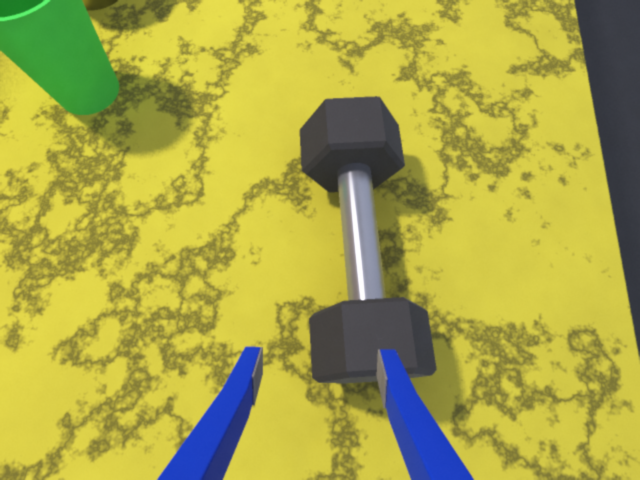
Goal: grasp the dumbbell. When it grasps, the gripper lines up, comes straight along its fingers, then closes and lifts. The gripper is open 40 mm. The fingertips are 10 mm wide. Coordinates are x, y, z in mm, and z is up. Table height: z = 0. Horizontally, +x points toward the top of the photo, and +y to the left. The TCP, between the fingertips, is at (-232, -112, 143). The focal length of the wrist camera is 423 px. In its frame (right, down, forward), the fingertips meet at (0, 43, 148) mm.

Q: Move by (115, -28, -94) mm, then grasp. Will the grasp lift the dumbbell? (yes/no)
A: no

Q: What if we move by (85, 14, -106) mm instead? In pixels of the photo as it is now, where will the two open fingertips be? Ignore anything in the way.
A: (267, 242) and (328, 243)

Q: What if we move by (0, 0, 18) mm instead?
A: (255, 354) and (384, 356)

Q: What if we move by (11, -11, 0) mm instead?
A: (294, 328) and (405, 330)

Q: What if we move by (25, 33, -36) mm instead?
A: (202, 310) and (290, 312)

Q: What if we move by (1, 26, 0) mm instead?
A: (190, 358) and (304, 360)

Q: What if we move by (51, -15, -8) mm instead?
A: (307, 233) and (404, 235)

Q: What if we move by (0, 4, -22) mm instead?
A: (260, 365) and (360, 367)

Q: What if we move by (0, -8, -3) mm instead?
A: (286, 361) and (398, 363)
